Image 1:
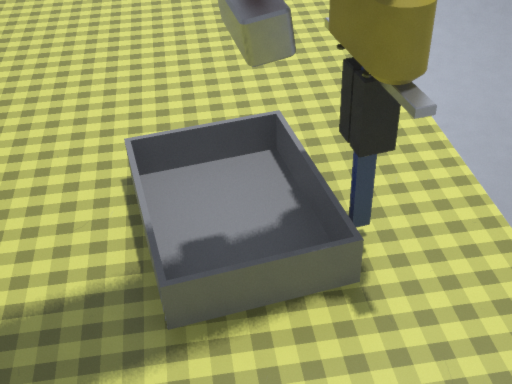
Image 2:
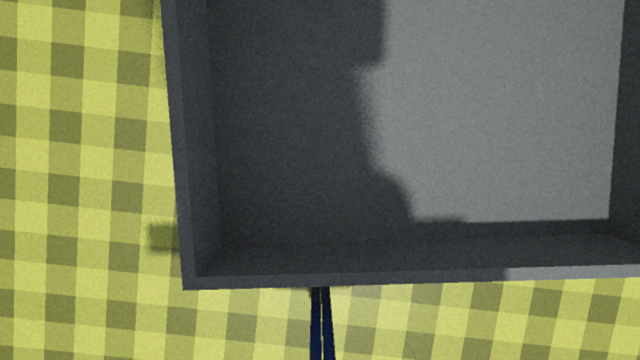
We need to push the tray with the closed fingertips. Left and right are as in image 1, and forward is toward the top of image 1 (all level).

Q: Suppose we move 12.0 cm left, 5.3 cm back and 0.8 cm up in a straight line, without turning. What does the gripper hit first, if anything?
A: The tray
